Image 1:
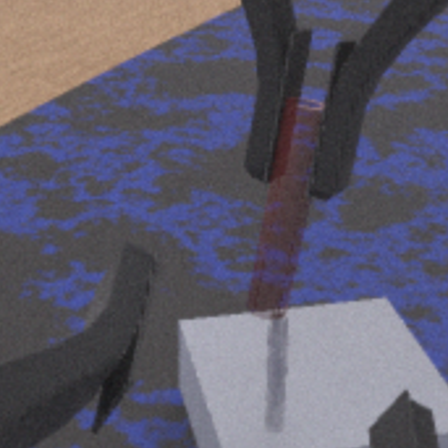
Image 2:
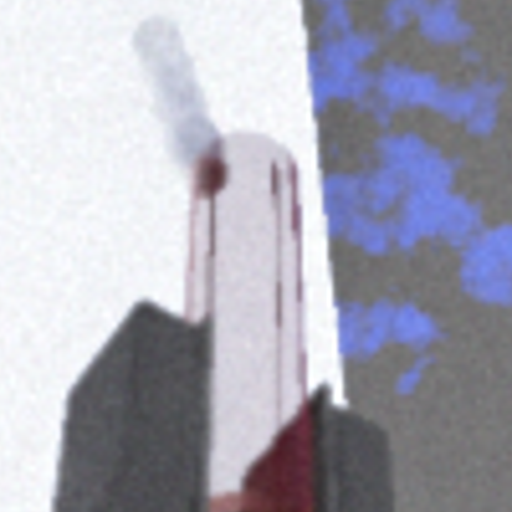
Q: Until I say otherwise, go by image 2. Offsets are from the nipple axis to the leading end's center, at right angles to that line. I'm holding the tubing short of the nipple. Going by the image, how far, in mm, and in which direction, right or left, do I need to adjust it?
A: 2.8 mm, left
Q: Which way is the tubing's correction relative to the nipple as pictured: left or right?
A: Left
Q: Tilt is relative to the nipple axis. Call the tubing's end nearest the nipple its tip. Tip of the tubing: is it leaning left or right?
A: Right.
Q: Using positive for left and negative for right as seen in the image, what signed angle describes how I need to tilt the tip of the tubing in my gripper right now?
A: 10°
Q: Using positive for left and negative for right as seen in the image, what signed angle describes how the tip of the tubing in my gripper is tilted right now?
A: -10°
